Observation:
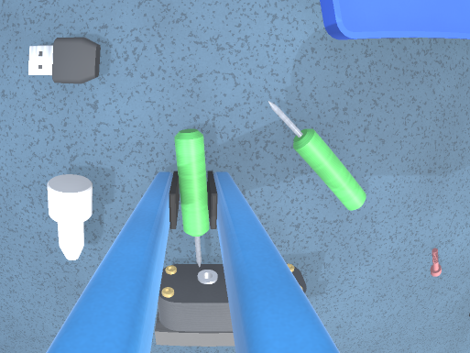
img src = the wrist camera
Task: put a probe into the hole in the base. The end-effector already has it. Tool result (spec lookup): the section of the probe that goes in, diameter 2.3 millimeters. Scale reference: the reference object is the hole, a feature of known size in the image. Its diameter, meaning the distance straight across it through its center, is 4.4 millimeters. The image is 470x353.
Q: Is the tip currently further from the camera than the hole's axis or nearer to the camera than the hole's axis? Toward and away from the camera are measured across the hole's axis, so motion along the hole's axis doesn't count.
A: Further
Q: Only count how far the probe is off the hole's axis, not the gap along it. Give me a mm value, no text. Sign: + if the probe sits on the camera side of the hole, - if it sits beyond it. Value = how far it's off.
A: -4.5
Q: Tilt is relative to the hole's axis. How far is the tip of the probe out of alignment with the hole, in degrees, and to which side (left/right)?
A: 4 degrees, right
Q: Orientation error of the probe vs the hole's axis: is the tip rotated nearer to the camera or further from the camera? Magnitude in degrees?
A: 1° nearer
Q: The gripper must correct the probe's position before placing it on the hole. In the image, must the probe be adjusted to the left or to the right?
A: To the right
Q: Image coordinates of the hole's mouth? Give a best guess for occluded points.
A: (207, 275)
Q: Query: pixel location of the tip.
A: (199, 267)
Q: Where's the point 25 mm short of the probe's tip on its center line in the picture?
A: (195, 220)
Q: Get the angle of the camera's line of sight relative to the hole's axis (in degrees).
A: 50
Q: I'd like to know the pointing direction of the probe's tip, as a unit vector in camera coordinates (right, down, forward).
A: [0.08, 0.94, 0.32]
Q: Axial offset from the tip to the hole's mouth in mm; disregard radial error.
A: 1.4 mm
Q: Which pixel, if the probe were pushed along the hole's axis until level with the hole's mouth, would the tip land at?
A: (199, 269)
